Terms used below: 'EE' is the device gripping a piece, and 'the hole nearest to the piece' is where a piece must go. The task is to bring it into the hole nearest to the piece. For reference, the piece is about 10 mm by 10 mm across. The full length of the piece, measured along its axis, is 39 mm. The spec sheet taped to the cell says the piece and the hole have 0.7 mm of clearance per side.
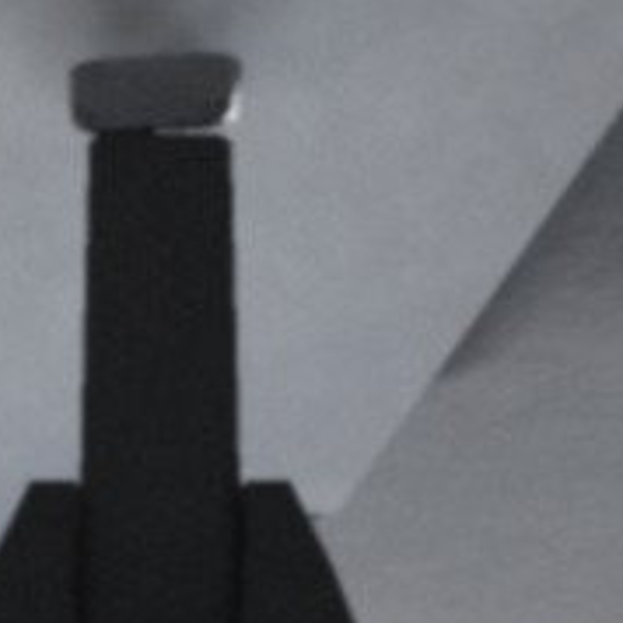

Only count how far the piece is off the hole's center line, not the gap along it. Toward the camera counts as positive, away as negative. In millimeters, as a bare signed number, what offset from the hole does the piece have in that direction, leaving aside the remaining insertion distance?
-3.0
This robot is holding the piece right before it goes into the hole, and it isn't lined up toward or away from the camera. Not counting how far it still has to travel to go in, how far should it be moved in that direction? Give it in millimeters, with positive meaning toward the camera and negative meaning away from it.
+3.0 mm
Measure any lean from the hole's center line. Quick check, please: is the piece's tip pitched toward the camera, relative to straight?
No
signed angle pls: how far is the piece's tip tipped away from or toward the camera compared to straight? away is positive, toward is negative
+9.9°
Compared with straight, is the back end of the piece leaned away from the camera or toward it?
Toward the camera
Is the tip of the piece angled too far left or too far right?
Too far right
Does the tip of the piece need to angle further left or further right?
Further left
